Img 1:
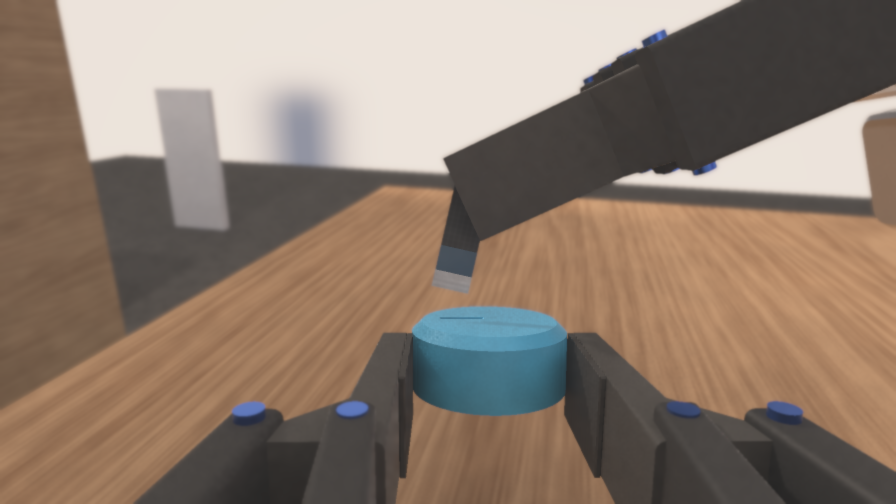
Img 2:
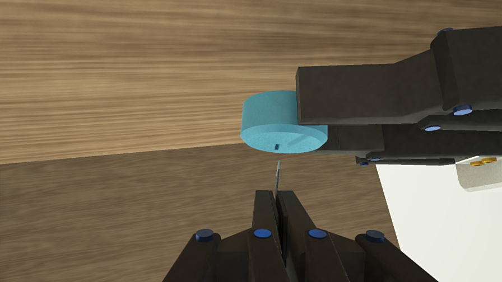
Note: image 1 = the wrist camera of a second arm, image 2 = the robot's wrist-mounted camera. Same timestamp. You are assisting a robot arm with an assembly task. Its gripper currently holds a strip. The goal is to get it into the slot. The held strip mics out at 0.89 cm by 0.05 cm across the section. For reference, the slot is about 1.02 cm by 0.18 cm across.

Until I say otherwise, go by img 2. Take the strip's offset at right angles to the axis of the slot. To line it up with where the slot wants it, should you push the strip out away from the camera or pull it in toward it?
Pull in
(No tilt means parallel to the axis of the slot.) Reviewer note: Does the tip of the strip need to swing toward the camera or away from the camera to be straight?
The tip needs to swing 13° toward the camera.
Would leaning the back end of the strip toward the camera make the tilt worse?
Yes
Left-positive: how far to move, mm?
1 mm
